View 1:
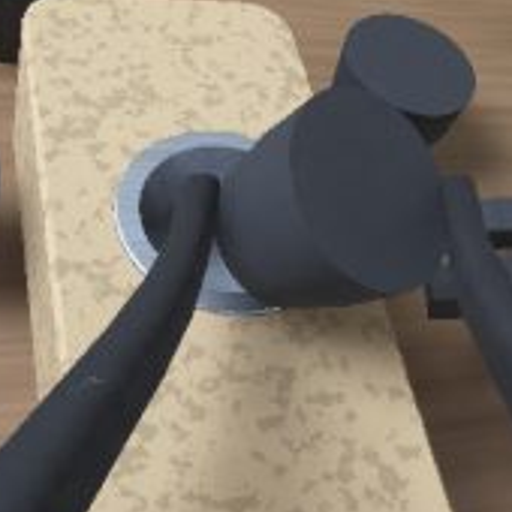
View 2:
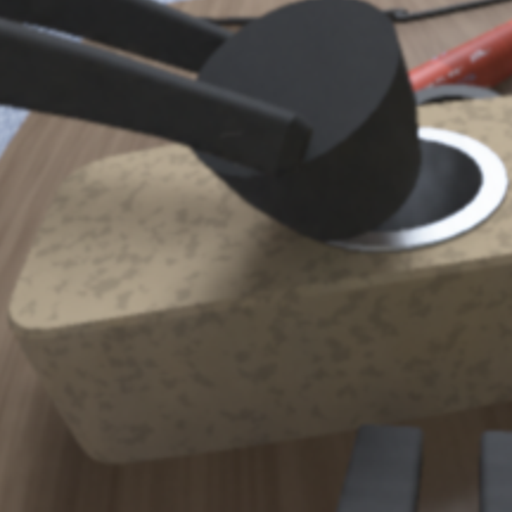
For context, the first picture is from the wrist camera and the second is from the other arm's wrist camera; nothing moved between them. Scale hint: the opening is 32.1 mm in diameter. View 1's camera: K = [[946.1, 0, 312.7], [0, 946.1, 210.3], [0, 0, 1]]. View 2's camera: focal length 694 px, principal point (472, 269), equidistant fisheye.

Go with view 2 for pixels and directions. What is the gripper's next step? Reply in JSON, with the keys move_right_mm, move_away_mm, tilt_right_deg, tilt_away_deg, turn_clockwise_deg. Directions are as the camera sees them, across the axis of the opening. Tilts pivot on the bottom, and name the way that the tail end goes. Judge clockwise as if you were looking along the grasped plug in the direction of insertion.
{"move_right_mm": 8.1, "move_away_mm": 5.6, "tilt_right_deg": 15, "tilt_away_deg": 22, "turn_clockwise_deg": 0}
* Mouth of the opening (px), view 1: (229, 215)
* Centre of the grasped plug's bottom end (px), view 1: (275, 233)
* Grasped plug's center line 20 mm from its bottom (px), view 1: (355, 196)
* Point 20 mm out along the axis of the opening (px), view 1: (257, 142)
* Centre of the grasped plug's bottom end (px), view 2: (346, 172)
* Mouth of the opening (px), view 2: (394, 179)
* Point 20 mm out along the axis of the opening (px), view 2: (385, 76)
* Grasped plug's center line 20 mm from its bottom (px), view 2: (297, 96)
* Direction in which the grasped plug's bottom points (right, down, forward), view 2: [0.21, 0.44, 0.87]
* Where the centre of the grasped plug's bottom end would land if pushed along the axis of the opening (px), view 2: (350, 202)
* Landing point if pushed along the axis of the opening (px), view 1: (267, 253)
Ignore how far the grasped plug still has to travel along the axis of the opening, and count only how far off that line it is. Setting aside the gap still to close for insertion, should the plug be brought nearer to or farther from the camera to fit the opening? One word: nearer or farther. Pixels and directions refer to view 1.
farther
